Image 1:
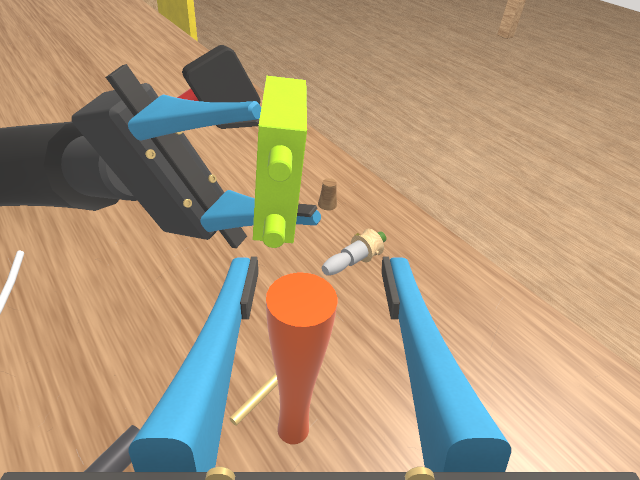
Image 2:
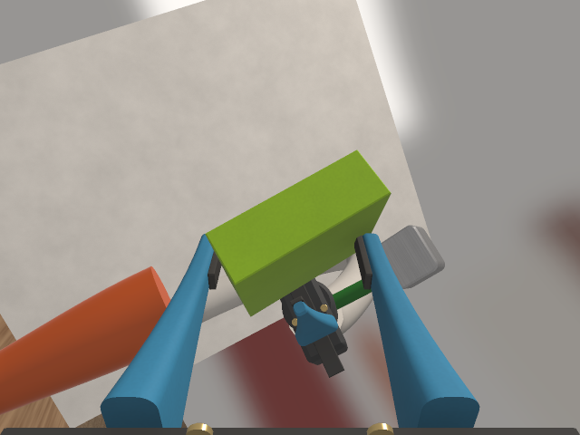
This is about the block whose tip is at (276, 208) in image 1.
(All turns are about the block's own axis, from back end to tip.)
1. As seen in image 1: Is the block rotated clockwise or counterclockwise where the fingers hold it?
clockwise
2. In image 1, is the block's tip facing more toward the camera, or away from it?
toward
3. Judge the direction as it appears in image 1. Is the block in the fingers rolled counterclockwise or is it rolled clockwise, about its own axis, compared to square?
clockwise
